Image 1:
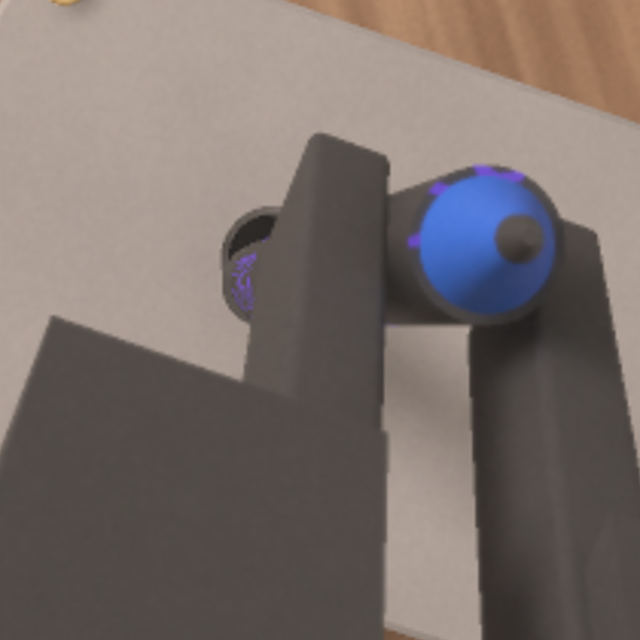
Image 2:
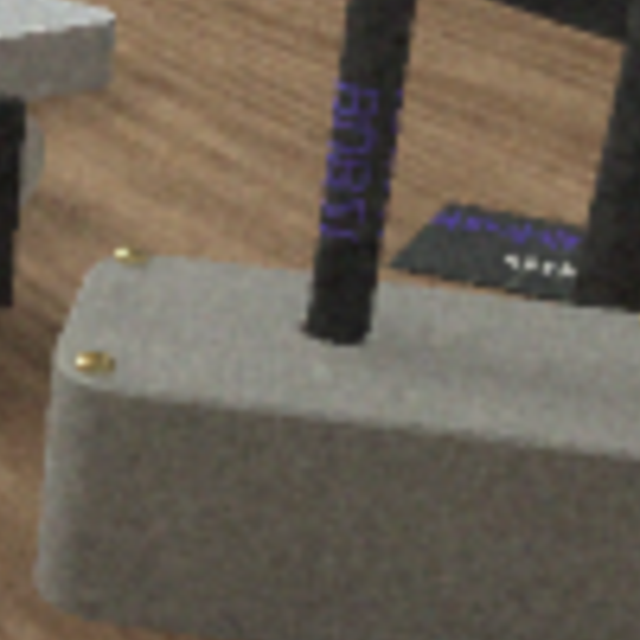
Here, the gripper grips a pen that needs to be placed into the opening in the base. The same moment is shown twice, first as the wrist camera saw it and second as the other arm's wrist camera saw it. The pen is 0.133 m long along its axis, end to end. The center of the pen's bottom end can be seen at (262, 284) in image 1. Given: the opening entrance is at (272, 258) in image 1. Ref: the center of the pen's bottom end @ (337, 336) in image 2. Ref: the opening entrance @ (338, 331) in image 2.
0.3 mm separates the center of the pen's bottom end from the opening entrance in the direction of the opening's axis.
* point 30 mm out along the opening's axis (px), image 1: (303, 264)
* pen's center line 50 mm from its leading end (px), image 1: (322, 273)
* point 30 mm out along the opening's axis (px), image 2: (371, 96)
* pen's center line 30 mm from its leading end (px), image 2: (369, 96)
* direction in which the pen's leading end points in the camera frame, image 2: [-0.10, 0.92, 0.37]
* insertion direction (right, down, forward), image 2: [-0.10, 0.90, 0.41]
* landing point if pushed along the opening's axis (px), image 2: (336, 338)
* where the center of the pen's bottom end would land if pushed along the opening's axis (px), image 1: (262, 284)
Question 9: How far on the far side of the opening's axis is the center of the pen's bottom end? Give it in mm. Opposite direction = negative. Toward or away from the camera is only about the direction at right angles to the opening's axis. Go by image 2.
-2.7
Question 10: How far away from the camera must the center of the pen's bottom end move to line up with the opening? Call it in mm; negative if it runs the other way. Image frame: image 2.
2.7
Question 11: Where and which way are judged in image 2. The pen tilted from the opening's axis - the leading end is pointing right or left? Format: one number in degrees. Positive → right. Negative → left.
0
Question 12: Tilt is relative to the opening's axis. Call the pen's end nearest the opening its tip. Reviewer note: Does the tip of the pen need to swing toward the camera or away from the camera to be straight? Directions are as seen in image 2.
The tip needs to swing 3° away from the camera.
